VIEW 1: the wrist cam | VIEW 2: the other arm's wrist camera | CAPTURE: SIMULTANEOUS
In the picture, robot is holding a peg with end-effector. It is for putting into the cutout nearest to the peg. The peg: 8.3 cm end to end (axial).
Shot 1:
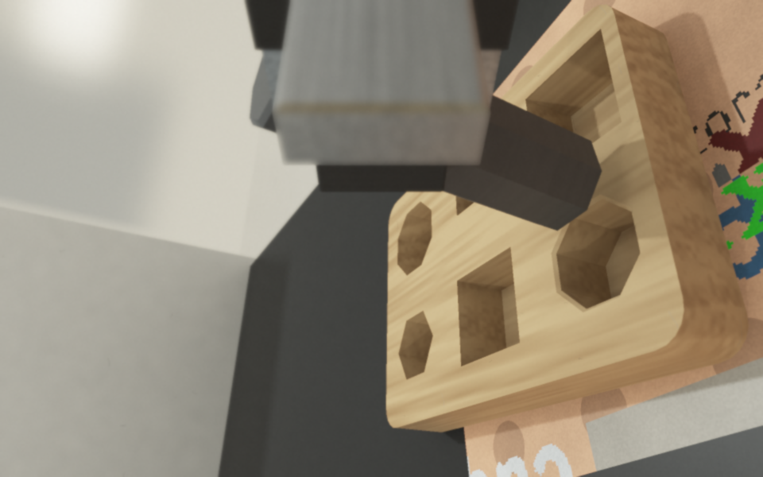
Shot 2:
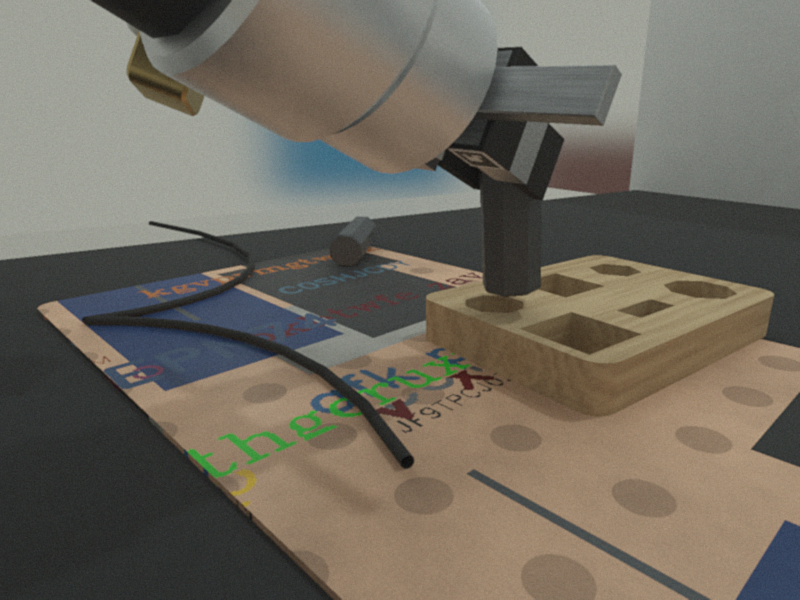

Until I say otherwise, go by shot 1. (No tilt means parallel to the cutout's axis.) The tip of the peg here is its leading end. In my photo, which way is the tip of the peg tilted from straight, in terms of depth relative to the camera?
Away from the camera
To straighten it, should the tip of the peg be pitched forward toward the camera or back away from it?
The tip should be pitched forward toward the camera.
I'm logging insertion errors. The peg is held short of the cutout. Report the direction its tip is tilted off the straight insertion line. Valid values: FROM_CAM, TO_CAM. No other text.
FROM_CAM
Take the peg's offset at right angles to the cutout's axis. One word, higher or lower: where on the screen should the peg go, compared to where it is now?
lower
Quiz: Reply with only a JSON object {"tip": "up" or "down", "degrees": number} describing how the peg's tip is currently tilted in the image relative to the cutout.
{"tip": "down", "degrees": 3}
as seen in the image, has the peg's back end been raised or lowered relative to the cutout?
it's been raised.
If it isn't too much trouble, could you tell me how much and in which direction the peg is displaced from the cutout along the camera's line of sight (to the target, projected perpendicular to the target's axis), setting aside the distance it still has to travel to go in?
5.1 mm away from the camera
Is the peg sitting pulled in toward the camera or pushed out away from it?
Pushed out away from the camera, 5.1 mm.
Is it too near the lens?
No
